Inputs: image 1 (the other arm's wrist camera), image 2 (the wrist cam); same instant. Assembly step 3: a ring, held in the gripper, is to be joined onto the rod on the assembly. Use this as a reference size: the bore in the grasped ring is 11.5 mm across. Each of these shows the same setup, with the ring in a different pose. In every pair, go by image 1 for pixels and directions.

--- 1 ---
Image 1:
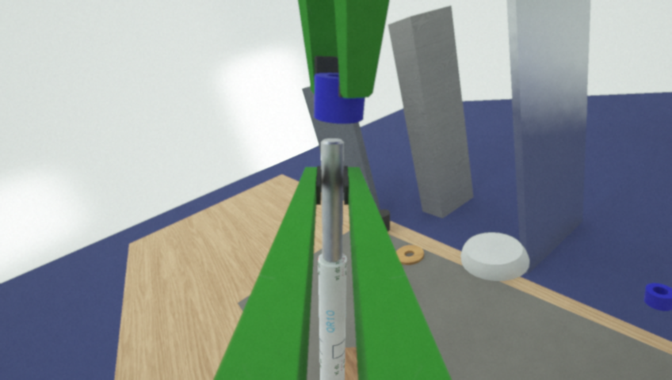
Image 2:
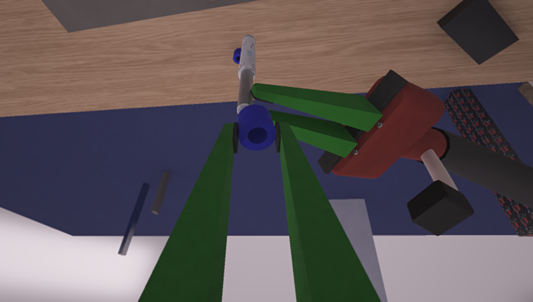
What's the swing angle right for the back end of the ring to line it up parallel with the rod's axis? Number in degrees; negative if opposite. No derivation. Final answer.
-2.7
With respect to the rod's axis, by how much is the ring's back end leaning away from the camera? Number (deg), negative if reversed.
-6.2
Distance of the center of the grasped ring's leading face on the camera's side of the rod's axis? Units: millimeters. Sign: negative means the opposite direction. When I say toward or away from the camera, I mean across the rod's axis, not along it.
5.4
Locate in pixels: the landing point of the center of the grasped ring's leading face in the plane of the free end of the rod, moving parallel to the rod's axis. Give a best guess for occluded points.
[338, 142]
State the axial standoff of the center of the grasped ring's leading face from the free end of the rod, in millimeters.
10.9 mm

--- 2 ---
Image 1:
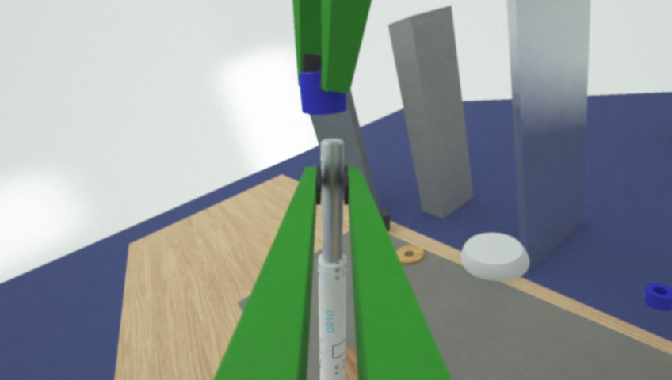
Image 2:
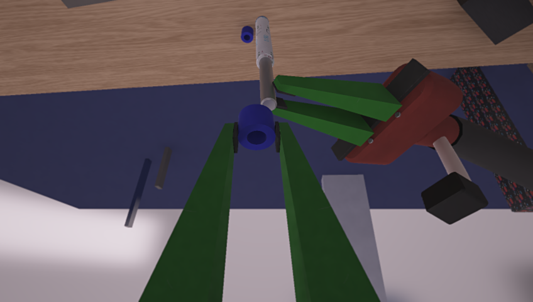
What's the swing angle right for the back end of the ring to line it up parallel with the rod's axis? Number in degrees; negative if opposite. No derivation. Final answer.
3.3
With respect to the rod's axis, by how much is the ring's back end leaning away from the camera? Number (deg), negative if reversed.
-2.7
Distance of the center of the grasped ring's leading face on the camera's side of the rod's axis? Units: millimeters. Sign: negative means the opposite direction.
-7.7
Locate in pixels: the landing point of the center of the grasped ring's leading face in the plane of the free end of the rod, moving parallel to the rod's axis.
[324, 137]
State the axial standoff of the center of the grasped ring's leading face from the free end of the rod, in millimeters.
12.6 mm

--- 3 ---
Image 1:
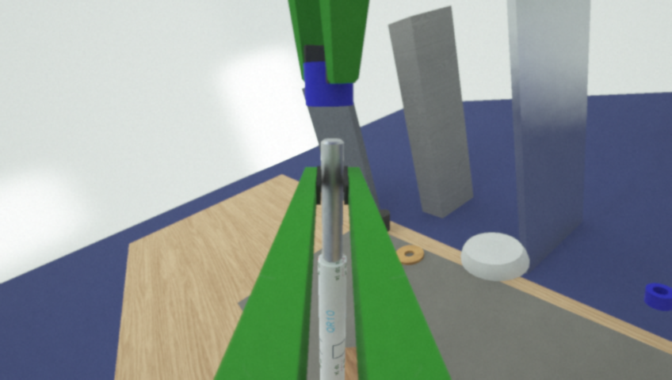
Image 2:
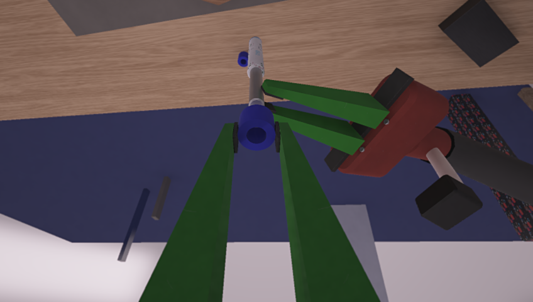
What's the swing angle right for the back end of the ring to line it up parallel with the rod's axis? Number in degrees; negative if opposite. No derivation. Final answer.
0.8
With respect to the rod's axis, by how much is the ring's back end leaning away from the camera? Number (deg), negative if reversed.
0.7
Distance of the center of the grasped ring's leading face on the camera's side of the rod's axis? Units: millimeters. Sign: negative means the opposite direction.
0.6
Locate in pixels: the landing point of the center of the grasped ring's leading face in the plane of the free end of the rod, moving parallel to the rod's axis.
[329, 140]
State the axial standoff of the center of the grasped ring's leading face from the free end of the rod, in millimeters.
16.0 mm
